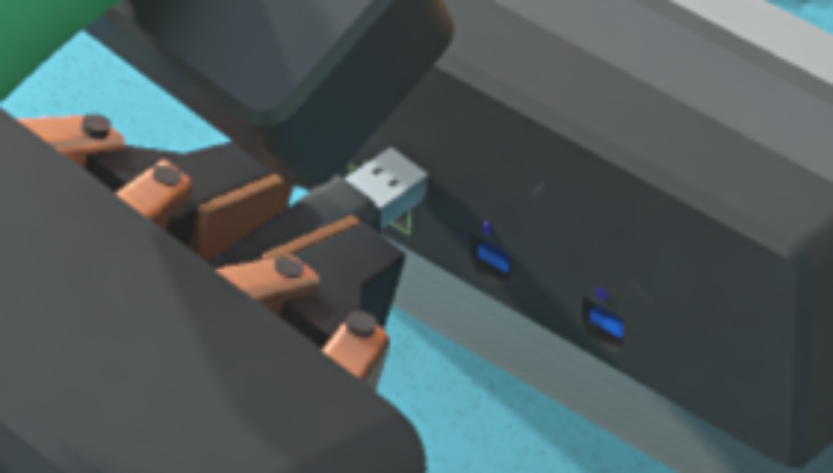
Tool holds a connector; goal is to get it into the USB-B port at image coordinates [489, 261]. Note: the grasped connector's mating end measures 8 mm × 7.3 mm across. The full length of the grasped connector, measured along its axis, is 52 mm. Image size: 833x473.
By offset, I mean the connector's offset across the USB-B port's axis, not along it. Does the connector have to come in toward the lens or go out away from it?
in
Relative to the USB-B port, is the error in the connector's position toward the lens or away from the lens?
Away from the lens
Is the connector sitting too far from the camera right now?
Yes
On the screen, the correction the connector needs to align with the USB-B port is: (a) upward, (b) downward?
(b) downward
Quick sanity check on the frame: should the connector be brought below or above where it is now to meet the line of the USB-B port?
Below
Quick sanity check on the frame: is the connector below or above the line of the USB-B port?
Above
